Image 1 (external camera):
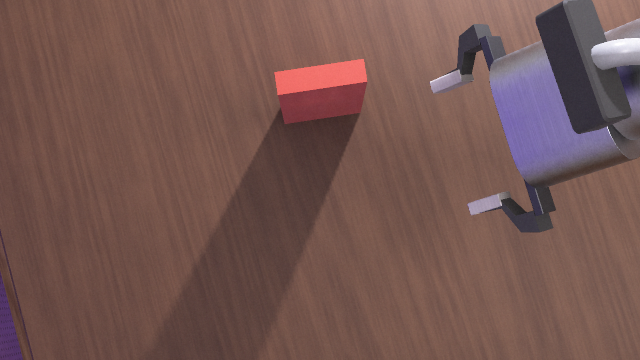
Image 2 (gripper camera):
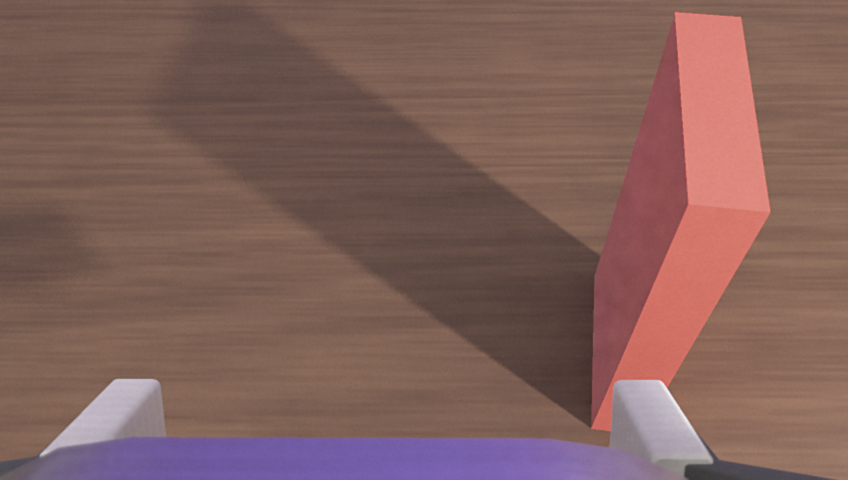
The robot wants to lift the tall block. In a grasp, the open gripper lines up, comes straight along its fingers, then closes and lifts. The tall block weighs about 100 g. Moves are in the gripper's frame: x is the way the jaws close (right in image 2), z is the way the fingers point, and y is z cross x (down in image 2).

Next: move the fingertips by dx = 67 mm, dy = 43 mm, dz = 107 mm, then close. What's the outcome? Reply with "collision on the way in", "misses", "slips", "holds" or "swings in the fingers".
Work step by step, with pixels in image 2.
Open fingertips: (504, 380) and (740, 380)
Their height above the table: 15 mm
Way in: clear.
The fingers overlap it by 22 mm from their tips.
Width at the pads: 17 mm
Once gripped, the pads press on it head-on.
Weight: about 100 g
Center of mass: (654, 254)
The pads can hold that.
Answer: holds
